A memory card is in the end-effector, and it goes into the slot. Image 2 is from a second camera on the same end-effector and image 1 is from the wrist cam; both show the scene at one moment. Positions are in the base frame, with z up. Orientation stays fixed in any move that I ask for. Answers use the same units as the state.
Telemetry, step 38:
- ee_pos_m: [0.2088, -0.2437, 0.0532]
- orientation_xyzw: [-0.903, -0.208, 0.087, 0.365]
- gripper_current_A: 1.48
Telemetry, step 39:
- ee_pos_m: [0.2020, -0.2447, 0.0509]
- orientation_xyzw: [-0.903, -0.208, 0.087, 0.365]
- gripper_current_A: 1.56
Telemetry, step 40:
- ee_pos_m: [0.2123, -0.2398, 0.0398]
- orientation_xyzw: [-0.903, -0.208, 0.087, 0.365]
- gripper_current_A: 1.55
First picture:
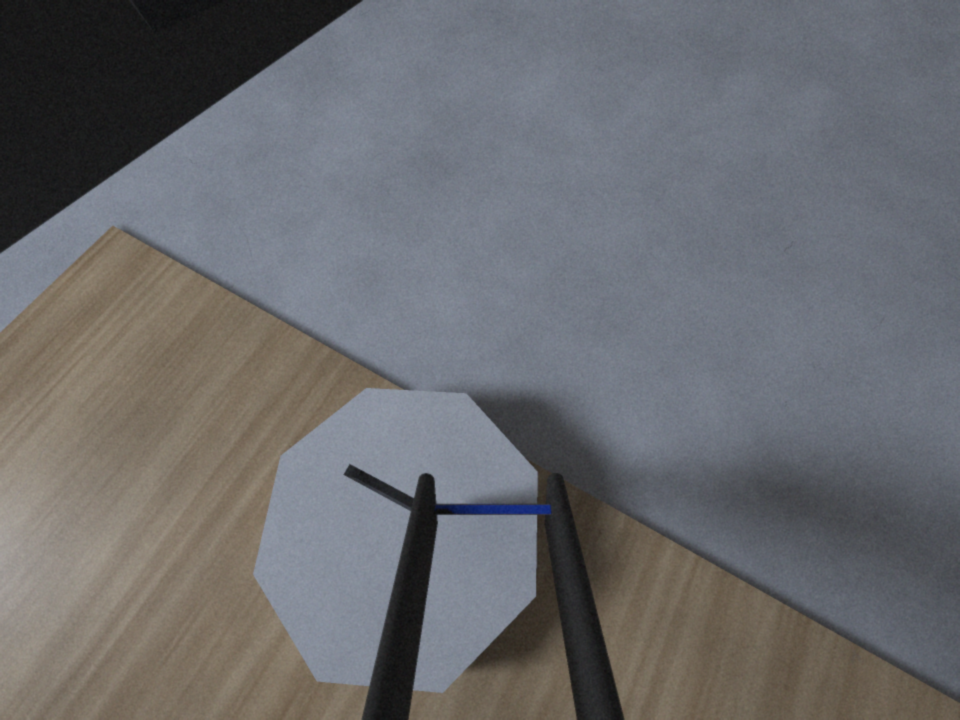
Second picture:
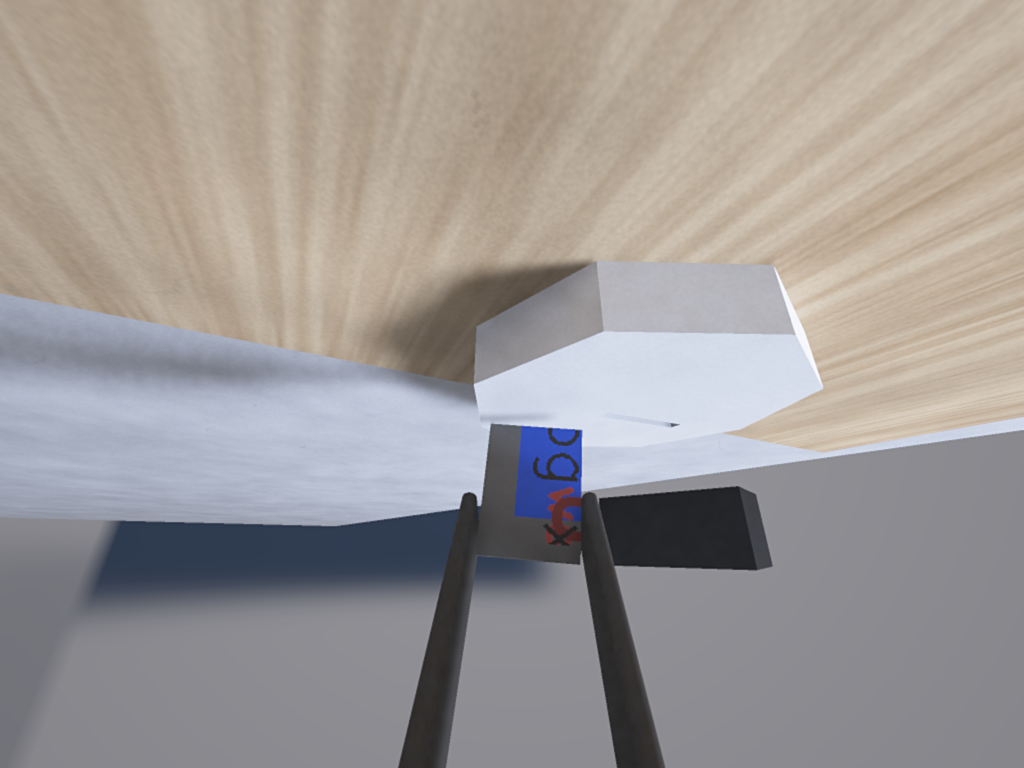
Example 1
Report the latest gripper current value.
1.55 A
